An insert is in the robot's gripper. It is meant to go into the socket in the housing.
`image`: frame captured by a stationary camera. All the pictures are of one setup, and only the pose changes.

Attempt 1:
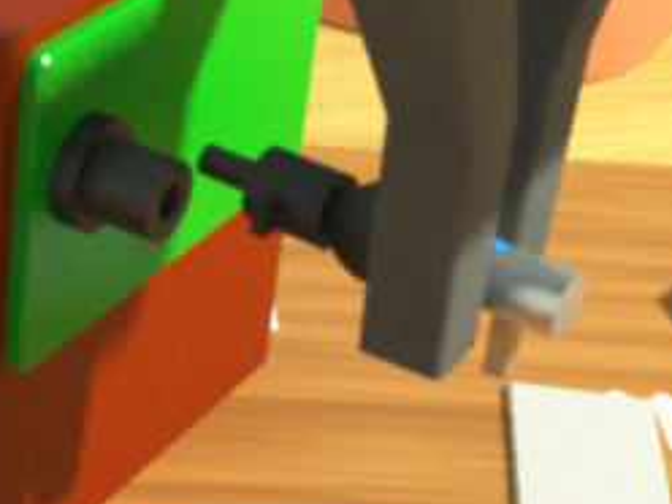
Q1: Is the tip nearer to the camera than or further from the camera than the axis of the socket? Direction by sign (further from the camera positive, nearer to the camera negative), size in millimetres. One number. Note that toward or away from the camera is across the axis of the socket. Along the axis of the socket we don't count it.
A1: 2.9
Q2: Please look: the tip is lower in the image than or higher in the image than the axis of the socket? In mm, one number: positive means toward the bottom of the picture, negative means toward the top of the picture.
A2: -6.2
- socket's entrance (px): [170, 202]
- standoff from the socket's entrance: 0.8 mm

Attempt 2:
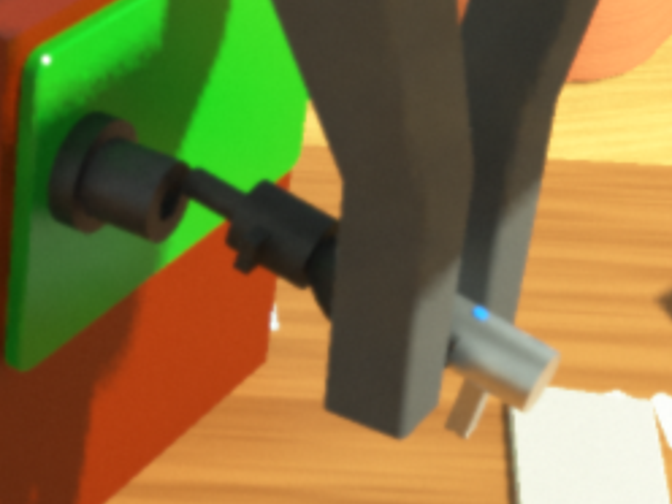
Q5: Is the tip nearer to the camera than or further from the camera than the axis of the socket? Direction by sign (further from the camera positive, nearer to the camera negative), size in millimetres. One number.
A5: 1.9
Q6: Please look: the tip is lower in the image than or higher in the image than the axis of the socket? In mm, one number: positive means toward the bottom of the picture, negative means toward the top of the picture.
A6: -3.2
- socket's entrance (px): [170, 202]
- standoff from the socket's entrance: 0.5 mm
